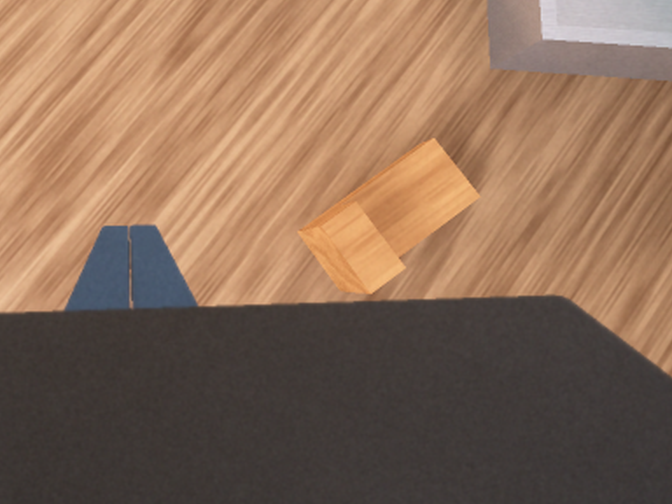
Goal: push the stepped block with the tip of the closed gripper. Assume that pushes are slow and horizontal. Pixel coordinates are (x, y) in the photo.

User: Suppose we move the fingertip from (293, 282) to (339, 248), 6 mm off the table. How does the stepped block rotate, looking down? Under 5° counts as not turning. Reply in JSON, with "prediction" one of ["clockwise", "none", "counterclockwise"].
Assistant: {"prediction": "none"}
